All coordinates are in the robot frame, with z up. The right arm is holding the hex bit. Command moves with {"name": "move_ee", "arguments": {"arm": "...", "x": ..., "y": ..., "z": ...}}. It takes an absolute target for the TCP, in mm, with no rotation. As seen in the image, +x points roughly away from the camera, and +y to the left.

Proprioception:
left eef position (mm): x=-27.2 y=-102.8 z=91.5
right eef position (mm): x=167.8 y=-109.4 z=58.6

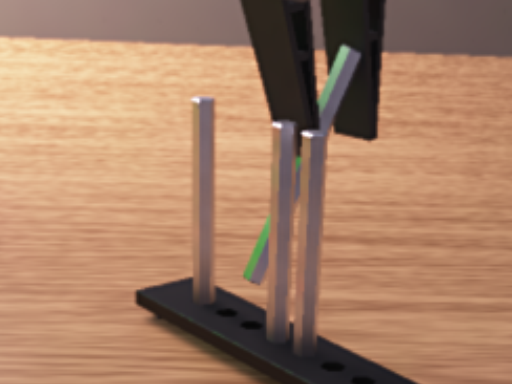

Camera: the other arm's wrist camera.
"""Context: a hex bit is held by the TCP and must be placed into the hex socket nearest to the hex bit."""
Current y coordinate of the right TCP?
-109.4
